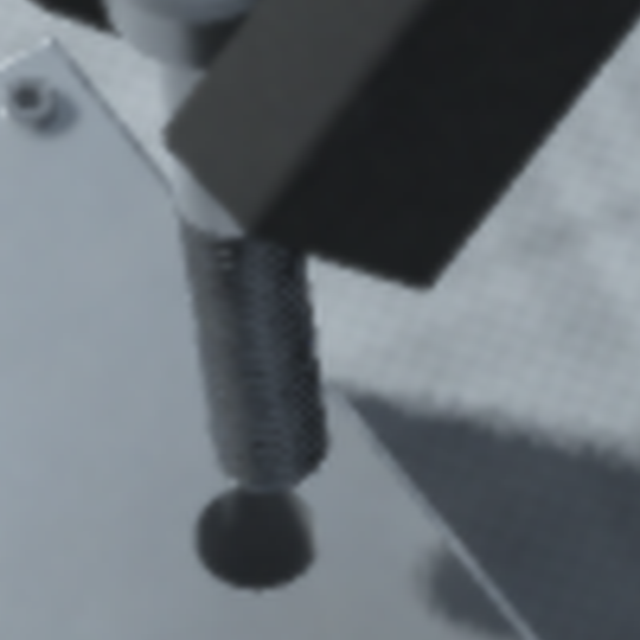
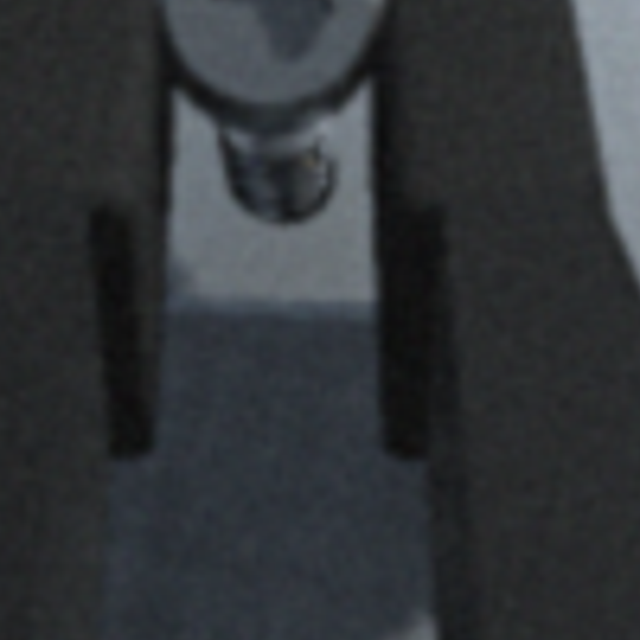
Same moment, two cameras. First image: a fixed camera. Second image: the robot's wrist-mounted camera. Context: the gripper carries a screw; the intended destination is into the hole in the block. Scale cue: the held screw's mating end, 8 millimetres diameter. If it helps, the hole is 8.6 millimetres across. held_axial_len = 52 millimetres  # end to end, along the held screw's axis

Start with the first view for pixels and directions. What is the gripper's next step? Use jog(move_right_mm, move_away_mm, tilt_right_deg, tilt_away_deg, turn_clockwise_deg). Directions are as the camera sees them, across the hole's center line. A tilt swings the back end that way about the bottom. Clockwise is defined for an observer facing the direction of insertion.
jog(-1.1, -0.7, 4, -2, 0)
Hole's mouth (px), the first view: (257, 536)
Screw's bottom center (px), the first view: (271, 448)
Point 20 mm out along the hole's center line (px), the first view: (252, 367)
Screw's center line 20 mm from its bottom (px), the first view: (245, 264)
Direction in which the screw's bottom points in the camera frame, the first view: [0.11, 0.66, 0.74]
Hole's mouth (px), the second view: (284, 174)
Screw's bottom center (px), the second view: (276, 173)
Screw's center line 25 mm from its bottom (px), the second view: (272, 108)
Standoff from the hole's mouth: 9.6 mm
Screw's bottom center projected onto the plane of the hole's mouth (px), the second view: (284, 189)
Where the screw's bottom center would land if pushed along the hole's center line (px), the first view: (273, 527)
